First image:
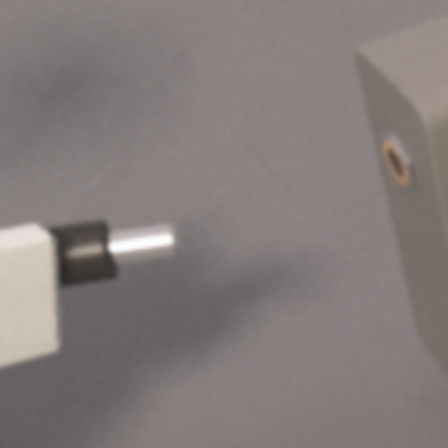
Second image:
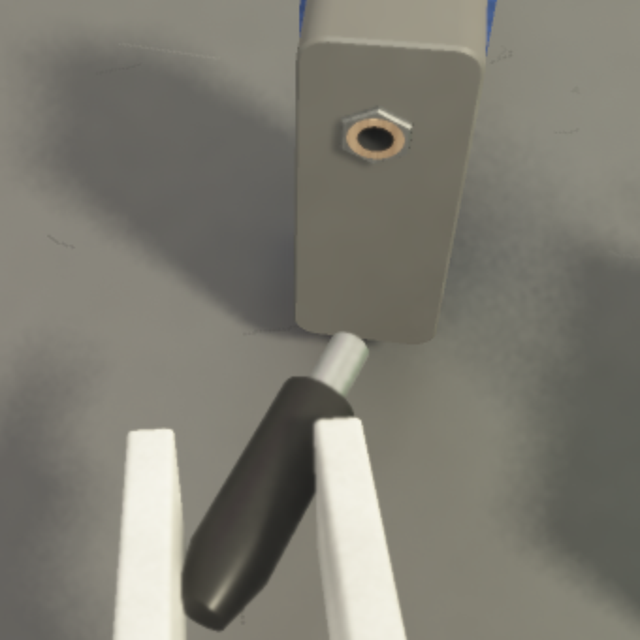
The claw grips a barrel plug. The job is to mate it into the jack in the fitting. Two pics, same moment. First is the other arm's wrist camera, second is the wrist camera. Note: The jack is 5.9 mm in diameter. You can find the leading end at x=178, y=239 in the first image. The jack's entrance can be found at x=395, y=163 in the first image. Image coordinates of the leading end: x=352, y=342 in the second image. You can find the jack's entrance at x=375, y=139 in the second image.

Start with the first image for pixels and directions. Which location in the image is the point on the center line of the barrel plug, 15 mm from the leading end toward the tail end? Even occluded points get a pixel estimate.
x=83, y=253
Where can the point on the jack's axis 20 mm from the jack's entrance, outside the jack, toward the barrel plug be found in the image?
x=295, y=204
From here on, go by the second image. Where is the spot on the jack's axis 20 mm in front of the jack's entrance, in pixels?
x=364, y=236
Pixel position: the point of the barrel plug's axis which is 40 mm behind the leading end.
x=210, y=592
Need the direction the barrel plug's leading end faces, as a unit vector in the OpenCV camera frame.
[0.49, -0.65, 0.58]
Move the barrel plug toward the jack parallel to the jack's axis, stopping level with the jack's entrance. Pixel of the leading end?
x=375, y=128
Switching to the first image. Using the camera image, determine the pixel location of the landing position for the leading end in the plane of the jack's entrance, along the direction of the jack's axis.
x=393, y=152
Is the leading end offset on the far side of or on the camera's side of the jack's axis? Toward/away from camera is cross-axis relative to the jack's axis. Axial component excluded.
Camera's side
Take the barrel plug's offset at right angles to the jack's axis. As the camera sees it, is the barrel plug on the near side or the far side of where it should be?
the near side
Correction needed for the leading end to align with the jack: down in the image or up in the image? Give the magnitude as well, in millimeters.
Down, 1.9 mm
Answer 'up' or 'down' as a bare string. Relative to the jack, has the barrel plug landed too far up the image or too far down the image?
up
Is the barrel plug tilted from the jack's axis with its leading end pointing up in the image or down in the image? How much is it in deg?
Down, 14 degrees
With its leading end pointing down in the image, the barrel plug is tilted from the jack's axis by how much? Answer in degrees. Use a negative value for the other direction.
14
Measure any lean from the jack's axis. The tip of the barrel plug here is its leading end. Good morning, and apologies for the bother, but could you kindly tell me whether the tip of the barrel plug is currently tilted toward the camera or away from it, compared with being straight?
Toward
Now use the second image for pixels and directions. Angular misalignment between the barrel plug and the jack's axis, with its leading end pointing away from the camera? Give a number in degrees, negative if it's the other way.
3
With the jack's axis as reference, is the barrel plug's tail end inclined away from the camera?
No
